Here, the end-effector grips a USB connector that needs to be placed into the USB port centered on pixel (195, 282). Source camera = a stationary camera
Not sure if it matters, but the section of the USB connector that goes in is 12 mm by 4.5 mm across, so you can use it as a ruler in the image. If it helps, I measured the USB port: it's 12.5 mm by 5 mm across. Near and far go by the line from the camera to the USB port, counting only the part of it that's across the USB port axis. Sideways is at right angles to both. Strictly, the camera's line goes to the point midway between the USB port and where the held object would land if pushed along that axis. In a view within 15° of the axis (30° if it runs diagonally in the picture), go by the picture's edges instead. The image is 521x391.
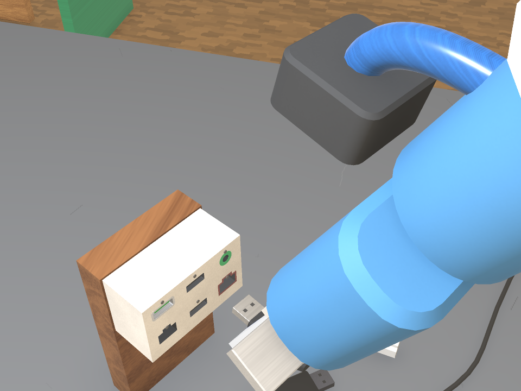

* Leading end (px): x=240, y=303
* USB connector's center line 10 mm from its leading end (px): x=254, y=315
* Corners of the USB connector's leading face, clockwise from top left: x=232, y=307, x=248, y=294, x=247, y=299, x=231, y=312
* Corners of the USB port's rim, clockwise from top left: x=186, y=286, x=203, y=272, x=204, y=278, x=186, y=293
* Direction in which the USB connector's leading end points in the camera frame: [-0.73, -0.54, 0.42]
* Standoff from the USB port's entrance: 22.1 mm
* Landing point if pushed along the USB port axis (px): x=209, y=280
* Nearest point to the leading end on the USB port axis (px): x=226, y=306
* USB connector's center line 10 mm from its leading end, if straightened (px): x=254, y=313

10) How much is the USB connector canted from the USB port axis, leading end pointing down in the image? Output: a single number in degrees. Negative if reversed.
-3

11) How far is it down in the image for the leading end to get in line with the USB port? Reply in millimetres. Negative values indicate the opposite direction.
5.2

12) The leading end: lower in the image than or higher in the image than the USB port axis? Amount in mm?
5.2 mm higher

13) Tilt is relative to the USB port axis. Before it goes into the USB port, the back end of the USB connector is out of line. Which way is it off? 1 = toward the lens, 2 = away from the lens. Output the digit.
2

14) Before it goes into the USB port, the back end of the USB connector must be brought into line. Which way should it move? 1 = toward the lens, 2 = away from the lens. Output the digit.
1

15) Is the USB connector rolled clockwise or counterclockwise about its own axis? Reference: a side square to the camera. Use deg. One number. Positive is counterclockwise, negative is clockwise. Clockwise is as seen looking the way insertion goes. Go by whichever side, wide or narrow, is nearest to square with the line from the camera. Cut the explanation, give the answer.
-30

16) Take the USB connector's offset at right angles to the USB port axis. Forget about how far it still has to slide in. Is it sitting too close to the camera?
No

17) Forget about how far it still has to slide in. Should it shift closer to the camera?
Yes
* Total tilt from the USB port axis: 7 degrees
